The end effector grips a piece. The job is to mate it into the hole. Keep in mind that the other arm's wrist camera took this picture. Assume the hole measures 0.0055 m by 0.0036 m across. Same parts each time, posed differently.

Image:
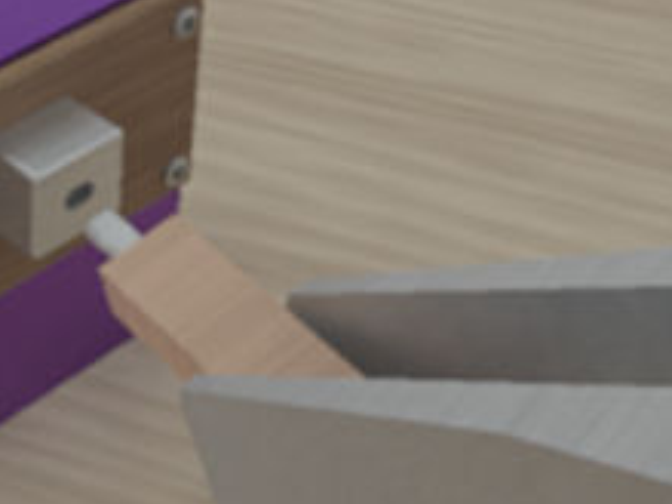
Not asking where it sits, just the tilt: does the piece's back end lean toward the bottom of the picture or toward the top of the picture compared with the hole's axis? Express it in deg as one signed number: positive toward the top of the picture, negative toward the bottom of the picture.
-7
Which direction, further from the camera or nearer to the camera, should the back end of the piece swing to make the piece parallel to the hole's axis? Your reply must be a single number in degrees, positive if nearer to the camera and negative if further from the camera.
-5

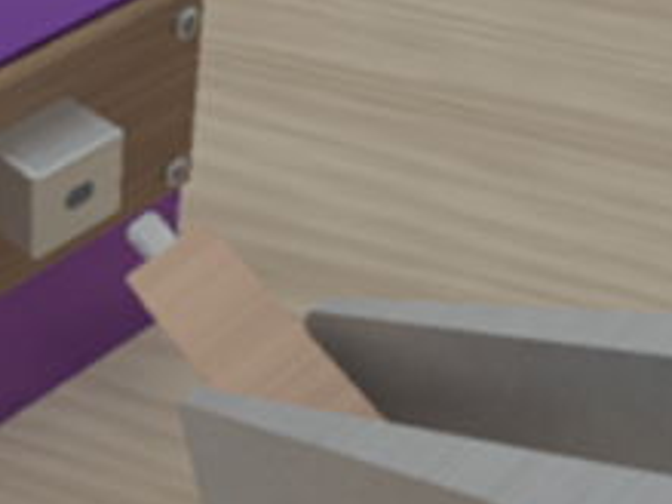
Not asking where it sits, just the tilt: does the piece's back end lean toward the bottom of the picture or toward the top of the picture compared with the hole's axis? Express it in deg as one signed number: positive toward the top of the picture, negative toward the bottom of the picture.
-12
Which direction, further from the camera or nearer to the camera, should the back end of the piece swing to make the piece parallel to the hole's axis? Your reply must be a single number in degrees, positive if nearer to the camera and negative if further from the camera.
-12

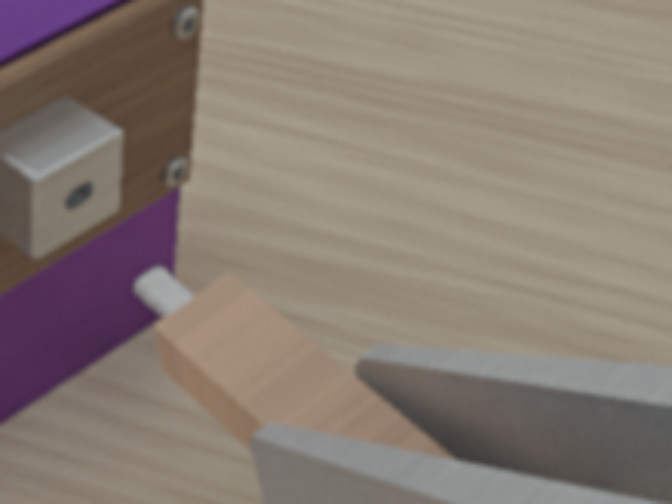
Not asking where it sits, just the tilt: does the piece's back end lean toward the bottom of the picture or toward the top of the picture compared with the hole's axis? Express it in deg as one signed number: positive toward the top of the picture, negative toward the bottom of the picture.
-5
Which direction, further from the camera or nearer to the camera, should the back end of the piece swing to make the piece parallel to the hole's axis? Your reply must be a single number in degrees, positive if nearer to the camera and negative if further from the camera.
-5
